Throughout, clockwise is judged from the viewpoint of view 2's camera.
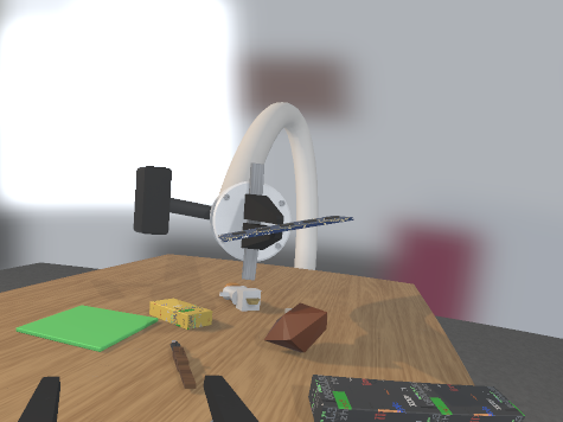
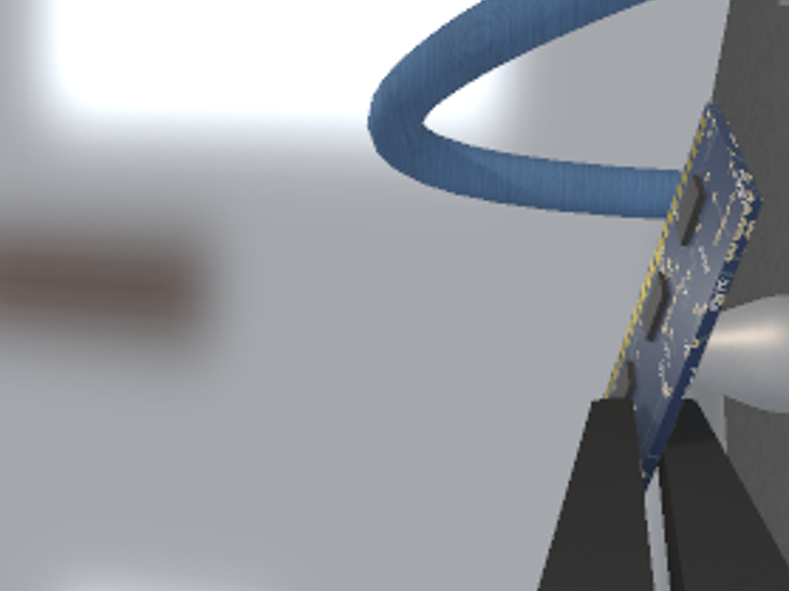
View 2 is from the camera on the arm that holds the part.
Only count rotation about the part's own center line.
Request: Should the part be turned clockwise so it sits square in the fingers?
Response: no

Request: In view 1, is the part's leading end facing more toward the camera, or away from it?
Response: toward

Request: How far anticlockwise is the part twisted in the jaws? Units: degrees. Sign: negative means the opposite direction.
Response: -15
